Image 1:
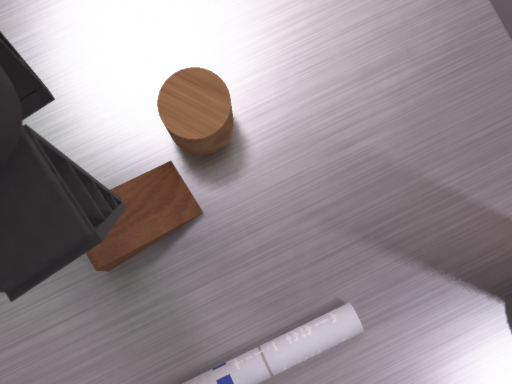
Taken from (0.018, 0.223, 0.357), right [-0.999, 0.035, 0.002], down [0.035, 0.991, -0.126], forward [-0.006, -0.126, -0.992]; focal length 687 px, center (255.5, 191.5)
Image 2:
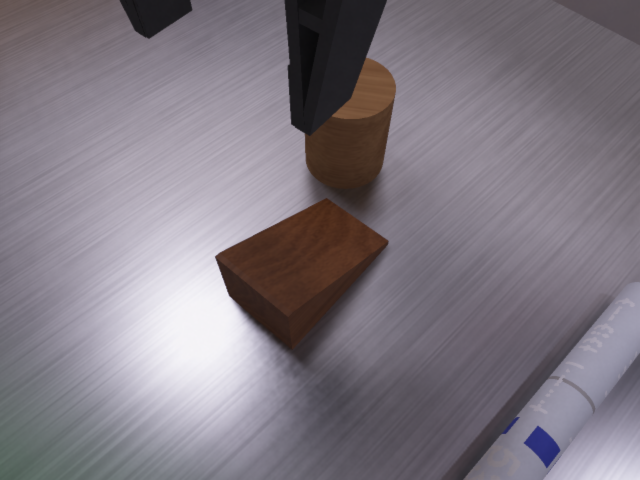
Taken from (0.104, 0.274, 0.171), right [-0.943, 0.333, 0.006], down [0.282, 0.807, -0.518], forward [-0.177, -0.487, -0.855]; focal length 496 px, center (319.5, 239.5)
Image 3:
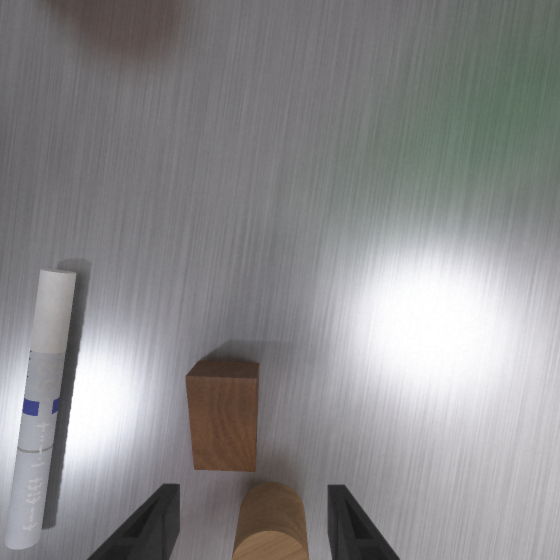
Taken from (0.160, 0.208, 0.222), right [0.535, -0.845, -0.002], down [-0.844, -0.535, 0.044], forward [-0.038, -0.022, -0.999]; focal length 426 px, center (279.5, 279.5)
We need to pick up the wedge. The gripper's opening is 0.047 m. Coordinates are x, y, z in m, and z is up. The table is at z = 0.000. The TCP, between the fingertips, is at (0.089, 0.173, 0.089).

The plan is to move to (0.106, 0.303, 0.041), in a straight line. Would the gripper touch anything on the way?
No.

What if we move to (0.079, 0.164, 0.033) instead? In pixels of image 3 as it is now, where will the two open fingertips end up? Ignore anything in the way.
(216, 463) and (320, 463)

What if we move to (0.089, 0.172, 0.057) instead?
(201, 461) and (320, 461)

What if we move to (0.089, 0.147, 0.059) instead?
(253, 496) and (373, 496)
